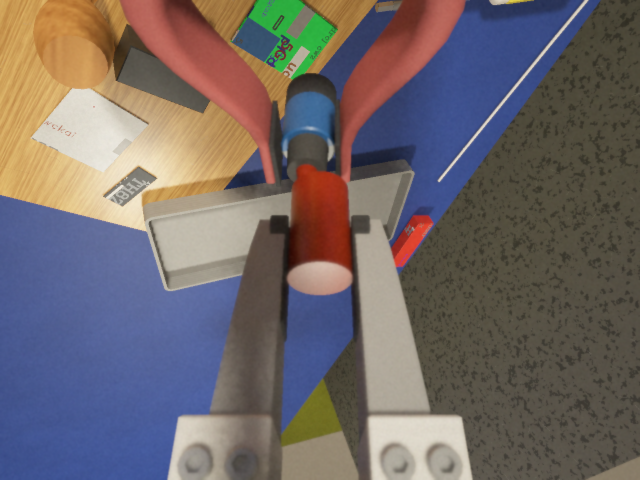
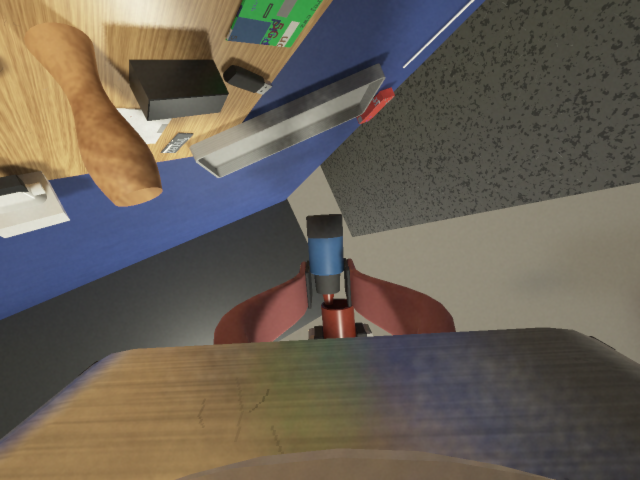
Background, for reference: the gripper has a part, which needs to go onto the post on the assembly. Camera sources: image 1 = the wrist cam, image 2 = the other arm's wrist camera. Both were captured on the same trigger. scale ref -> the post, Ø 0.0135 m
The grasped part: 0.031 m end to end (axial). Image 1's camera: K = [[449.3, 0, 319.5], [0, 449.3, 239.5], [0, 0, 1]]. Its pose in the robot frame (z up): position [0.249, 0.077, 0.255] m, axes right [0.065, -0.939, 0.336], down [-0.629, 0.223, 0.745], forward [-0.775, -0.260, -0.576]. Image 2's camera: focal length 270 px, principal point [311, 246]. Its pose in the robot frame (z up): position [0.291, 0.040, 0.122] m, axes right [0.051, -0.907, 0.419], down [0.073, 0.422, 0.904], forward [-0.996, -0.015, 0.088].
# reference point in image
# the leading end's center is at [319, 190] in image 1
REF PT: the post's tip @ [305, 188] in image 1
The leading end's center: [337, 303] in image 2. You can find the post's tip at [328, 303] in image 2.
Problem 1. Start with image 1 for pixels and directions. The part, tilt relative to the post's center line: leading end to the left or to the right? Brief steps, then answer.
Leading end at [319, 190]
30 mm back along its center line: [319, 277]
If it were straight, that would be at [316, 276]
The difference has a component of 3.4 px to the right
At about 3.84 px/mm, that's 3.4 / 3.84 = 0.9 mm
Its rear end leans asin(0.9 / 30) = 2° that way, so its leading end points to the left
Answer: left
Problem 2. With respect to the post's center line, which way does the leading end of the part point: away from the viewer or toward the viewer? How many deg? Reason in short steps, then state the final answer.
If it were straight, the part would be seen about 48° from end-on
It's seen about 48° from end-on
Its rear end leans 48 - 48 = 0°
Answer: 0°
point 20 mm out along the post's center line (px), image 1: [302, 243]
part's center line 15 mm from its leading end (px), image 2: [339, 330]
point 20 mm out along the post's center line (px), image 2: [330, 339]
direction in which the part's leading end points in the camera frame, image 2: [-0.09, -0.99, -0.14]
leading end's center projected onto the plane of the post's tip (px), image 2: [337, 302]
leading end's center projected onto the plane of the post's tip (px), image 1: [320, 189]
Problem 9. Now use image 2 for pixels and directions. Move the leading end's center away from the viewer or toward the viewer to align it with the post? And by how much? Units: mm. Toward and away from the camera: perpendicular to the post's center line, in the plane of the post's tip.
toward, 0.3 mm
